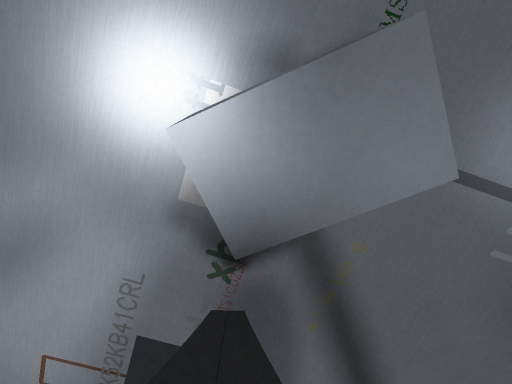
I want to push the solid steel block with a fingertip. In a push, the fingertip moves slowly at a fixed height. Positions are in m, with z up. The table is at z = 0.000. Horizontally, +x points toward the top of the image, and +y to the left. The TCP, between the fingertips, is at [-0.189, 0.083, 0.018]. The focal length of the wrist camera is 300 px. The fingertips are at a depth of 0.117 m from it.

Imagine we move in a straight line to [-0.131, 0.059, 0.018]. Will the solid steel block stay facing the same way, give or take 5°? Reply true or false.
false
